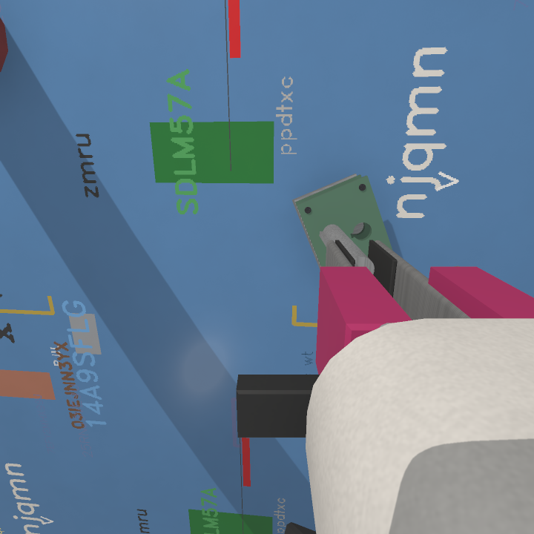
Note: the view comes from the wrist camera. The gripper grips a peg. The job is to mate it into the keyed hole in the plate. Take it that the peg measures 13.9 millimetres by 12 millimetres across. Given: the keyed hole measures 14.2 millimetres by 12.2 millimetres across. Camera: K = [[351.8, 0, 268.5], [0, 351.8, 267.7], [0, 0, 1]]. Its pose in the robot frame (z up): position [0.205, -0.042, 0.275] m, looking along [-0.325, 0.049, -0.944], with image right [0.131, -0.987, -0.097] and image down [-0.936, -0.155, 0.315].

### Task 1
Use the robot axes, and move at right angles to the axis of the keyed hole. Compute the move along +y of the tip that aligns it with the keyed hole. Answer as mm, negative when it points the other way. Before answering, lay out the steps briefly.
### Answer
Move right ≈ 22.2 mm, along [0.13, -0.99, -0.08]
Move toward the bottom of the picture ≈ 0.8 mm, along [-0.99, -0.13, 0.03]
y: 22.2 × -0.99 + 0.8 × -0.13 = -22.1 mm
Answer: -22.1
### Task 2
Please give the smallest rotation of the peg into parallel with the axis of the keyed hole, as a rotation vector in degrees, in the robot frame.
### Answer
[-1, 1, 0]
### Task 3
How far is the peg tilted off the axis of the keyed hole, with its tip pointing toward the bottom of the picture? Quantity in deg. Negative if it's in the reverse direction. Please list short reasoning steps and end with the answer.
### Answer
Tip at [331, 233]
50 mm back along its center line: [348, 255]
If it were straight, that would be at [347, 252]
The difference has a component of 2.5 px toward the bottom of the picture
At about 1.94 px/mm, that's 2.5 / 1.94 = 1.3 mm
Its tail end leans asin(1.3 / 50) = 1° that way, so its tip points toward the top of the picture
Answer: -1
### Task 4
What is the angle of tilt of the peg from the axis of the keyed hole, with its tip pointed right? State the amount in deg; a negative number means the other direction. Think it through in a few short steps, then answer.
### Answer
Tip at [331, 233]
50 mm back along its center line: [348, 255]
If it were straight, that would be at [347, 252]
The difference has a component of 1.9 px right
At about 2.01 px/mm, that's 1.9 / 2.01 = 0.9 mm
Its tail end leans asin(0.9 / 50) = 1° that way, so its tip points left
Answer: -1
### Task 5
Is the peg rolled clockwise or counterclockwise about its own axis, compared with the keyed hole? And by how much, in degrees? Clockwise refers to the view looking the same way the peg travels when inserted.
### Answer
Clockwise, 23°
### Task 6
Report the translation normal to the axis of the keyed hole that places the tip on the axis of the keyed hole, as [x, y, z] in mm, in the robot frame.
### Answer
[2.1, -22.0, -1.7]
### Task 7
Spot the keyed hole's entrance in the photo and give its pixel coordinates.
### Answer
[362, 231]
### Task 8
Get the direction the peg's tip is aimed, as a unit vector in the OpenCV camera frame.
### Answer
[0.00, -0.31, 0.95]
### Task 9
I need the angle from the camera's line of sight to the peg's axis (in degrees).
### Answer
16°
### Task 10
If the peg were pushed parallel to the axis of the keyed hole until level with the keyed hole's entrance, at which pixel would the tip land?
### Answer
[329, 230]
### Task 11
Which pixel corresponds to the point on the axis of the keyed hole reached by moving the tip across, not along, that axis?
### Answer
[366, 235]
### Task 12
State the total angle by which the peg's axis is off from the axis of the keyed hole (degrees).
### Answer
2°
